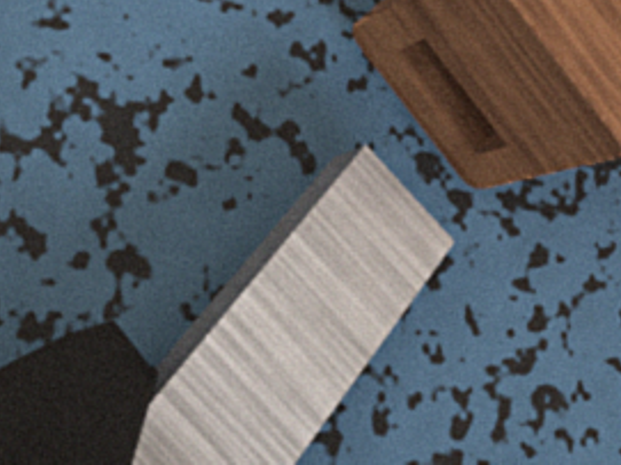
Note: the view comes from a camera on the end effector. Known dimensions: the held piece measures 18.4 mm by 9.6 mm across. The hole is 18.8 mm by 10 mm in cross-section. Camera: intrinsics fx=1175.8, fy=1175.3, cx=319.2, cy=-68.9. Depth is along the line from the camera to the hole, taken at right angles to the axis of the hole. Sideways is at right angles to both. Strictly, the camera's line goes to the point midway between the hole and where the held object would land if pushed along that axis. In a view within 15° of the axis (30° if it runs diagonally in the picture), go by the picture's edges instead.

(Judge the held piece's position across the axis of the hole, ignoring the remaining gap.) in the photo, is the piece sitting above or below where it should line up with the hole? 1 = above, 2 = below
2
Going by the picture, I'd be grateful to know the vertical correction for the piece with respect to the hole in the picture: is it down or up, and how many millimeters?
Up, 4.5 mm
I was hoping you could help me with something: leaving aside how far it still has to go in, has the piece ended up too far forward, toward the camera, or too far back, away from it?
back
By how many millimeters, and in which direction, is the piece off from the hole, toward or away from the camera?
9.1 mm away from the camera
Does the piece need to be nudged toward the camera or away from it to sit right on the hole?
Toward it
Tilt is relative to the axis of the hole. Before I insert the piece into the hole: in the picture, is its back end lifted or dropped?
Dropped
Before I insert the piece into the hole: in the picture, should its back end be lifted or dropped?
Lifted
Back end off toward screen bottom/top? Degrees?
Toward screen bottom, 6°
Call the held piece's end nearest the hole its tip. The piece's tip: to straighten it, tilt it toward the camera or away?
Toward, by 2°.
